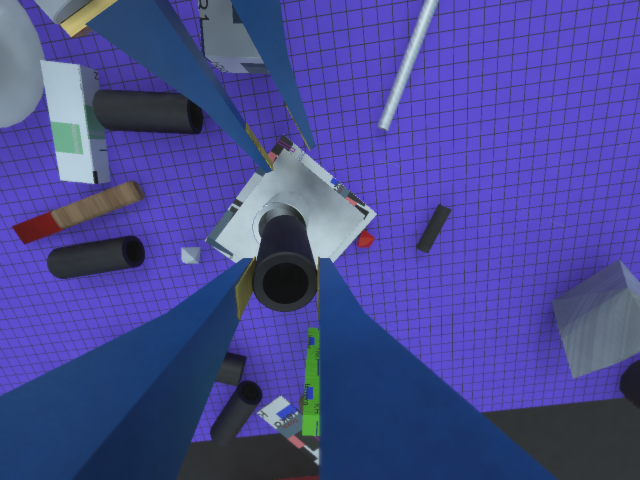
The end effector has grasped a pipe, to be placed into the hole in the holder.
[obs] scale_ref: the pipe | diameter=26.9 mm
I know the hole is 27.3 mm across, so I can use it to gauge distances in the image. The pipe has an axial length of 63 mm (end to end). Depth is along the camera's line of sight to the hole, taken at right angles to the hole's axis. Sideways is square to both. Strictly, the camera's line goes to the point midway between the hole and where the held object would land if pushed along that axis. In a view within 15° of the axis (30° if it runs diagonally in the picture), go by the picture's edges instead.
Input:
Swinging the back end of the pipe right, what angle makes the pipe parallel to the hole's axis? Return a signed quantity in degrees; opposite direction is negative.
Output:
-7
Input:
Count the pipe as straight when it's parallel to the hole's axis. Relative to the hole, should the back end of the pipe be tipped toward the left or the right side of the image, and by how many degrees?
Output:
Toward the left side, 7 degrees
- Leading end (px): (284,236)
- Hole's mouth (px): (279,229)
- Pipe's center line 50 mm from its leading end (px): (285,270)
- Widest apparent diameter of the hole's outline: 43 px
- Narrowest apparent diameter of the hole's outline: 40 px
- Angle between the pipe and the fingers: 7°
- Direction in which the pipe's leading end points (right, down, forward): [-0.12, -0.31, 0.94]
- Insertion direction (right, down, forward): [0.00, -0.30, 0.95]
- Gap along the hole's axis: 9.5 mm
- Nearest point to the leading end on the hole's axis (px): (277,233)
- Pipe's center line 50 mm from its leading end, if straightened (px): (271,269)
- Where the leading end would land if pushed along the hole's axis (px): (286,232)
